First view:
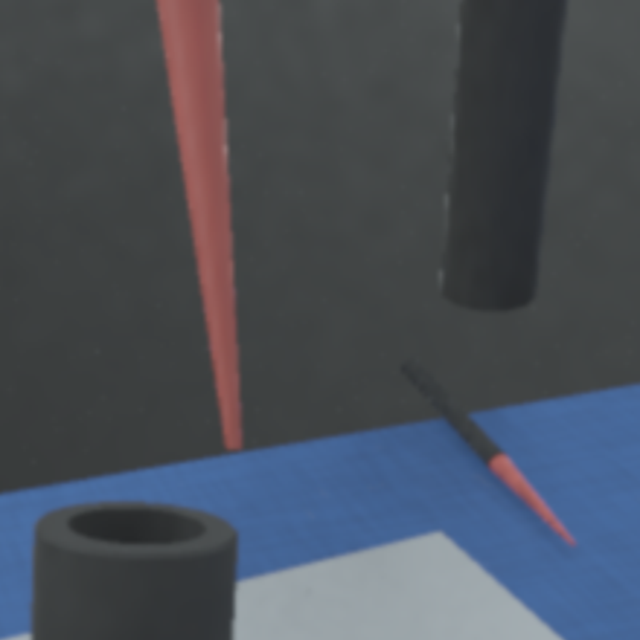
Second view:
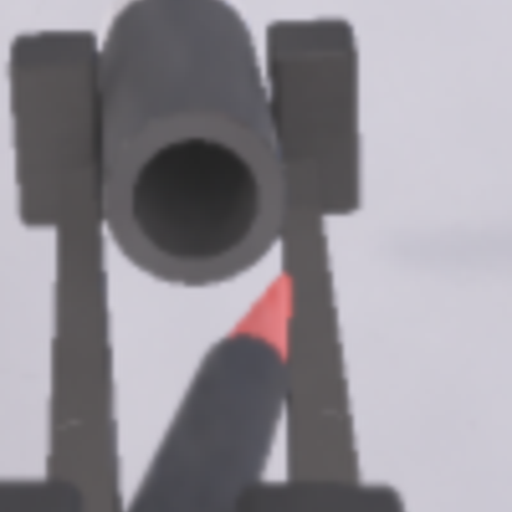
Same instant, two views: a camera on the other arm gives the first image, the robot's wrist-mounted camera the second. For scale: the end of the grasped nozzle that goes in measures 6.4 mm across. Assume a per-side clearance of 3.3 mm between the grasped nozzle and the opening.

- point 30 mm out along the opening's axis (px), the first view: (148, 203)
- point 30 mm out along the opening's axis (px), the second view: (209, 308)
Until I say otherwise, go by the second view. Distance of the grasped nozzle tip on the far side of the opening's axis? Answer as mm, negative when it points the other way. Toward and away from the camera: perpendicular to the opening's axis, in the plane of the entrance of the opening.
6.7
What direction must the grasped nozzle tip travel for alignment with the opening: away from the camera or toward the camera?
toward
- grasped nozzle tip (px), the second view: (283, 279)
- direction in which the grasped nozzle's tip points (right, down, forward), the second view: [0.13, -0.02, 0.99]
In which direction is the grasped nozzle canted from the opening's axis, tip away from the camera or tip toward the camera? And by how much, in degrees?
away, 13.3°
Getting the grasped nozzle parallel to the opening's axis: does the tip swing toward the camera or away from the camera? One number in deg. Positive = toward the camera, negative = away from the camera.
13.3
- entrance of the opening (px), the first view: (136, 525)
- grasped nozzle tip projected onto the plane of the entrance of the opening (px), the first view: (229, 545)
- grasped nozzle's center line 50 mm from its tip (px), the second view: (245, 375)
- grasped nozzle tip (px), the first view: (234, 448)
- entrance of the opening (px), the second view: (195, 199)
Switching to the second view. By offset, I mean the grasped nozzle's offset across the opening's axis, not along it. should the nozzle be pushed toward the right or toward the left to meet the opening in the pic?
toward the left
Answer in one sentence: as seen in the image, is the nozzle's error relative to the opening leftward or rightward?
Its error is rightward.
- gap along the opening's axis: 8.9 mm
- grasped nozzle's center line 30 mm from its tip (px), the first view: (200, 115)
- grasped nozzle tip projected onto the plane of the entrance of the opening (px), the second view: (276, 248)
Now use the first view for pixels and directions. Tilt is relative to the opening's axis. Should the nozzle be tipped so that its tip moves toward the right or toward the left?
Its tip should move toward the left.
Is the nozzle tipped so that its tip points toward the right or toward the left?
Its tip points toward the right.
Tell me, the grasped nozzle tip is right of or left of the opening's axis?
right
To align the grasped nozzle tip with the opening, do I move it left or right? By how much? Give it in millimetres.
left, 8.6 mm
